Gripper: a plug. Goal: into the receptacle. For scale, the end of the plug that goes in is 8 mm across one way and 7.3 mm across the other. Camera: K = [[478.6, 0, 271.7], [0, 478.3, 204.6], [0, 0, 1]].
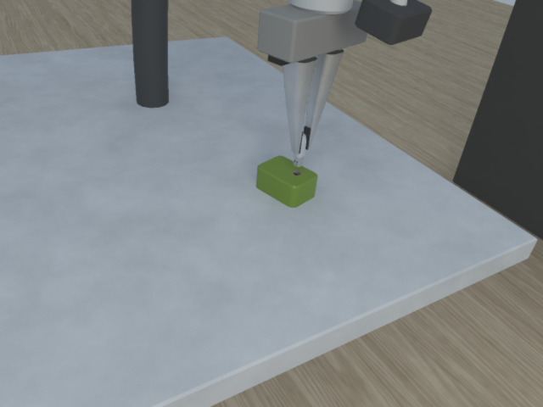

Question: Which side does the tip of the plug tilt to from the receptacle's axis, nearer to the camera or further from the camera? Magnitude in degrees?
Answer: Unclear from this view: somewhere between 10° nearer and 26° further. A closer look or another angle would help.
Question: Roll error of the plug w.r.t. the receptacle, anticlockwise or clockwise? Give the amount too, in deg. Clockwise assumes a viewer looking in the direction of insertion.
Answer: Hard to tell from this view: somewhere between 30° clockwise and 32° anticlockwise. I'd look again from closer, or from another side.
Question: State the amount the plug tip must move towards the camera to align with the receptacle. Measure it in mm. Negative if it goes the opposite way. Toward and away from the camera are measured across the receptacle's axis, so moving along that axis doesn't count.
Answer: 0.0
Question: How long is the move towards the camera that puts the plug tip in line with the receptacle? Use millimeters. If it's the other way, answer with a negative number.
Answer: 0.0
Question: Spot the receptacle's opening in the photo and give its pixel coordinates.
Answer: x=296, y=173
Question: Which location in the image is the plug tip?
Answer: x=297, y=165
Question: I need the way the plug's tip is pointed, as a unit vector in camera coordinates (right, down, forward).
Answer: [-0.08, 0.82, 0.57]
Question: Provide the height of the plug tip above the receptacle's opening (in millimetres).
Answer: 10.3
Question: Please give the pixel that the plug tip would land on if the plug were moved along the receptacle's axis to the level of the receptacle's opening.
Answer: x=296, y=173
